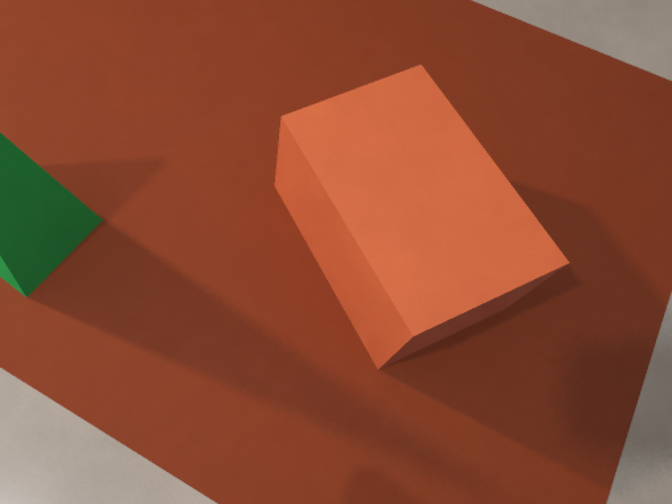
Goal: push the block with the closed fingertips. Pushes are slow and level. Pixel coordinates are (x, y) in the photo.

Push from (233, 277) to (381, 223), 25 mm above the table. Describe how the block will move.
It slides along with almost no turn.
